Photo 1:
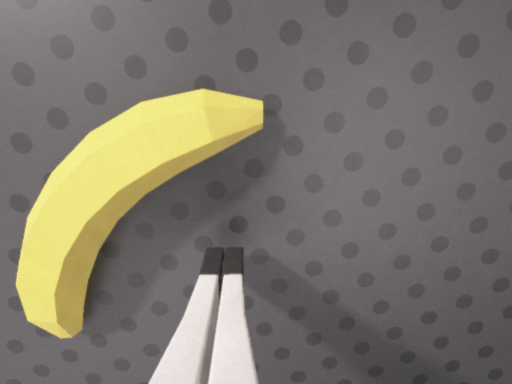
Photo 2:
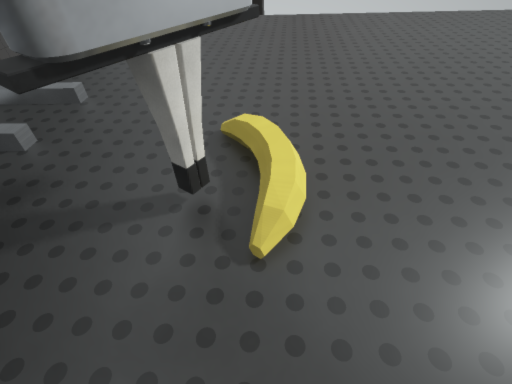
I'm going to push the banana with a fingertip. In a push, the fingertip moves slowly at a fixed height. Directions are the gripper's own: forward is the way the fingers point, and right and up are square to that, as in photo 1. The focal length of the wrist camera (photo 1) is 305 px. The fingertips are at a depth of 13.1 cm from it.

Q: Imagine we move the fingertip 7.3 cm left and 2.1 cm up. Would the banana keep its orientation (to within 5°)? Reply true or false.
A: false

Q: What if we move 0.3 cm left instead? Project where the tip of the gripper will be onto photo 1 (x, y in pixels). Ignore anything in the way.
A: (219, 260)

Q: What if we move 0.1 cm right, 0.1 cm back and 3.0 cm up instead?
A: (225, 195)
